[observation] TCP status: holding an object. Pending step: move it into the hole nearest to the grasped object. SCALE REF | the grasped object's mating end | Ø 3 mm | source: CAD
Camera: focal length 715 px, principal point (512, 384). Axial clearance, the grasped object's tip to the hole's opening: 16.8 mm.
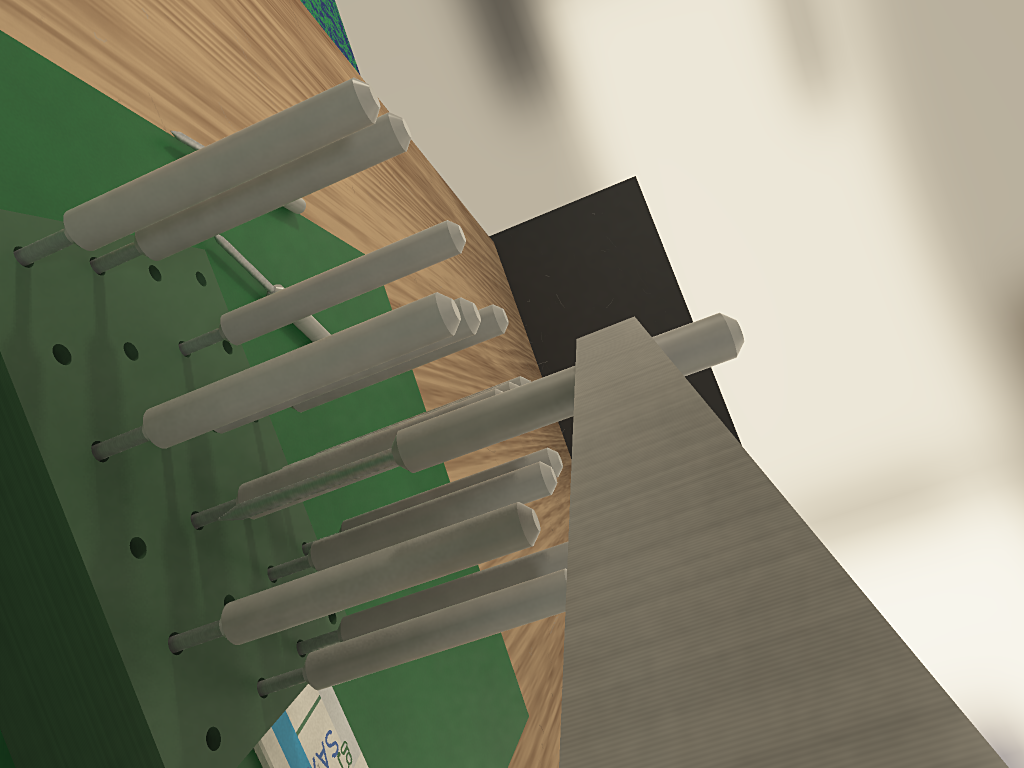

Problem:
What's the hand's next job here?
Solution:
It's lined up and straight, so push it straight in.
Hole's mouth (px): (138, 547)
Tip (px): (219, 519)
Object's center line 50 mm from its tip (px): (476, 426)
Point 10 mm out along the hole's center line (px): (185, 530)
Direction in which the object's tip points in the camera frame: [-0.93, 0.34, 0.15]
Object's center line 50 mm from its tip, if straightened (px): (475, 424)
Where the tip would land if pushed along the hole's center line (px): (139, 549)
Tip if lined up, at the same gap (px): (218, 518)
